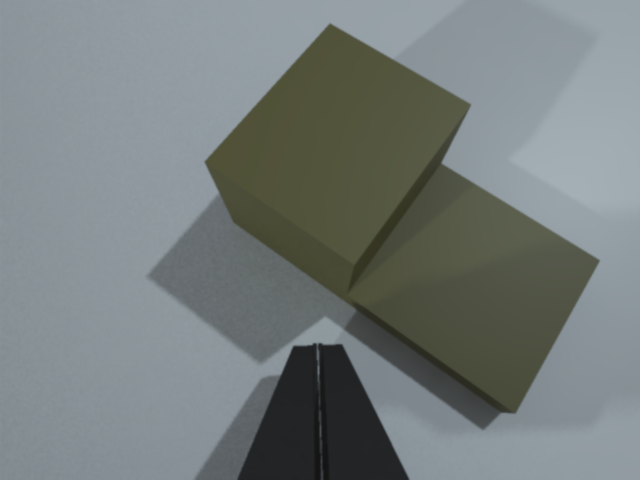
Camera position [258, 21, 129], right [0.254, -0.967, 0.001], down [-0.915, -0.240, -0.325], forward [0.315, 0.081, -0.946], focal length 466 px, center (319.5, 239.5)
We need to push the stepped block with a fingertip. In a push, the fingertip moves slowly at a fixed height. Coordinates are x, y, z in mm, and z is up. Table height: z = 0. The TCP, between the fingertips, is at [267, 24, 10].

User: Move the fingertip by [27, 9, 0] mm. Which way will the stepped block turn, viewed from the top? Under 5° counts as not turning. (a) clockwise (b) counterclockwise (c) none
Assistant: a

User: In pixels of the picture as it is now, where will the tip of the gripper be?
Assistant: [313, 251]

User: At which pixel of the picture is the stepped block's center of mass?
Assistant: [369, 197]

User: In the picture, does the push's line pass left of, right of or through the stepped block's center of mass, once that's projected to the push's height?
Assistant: Left of it

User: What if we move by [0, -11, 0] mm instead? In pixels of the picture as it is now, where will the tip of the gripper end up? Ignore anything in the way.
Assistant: [361, 371]
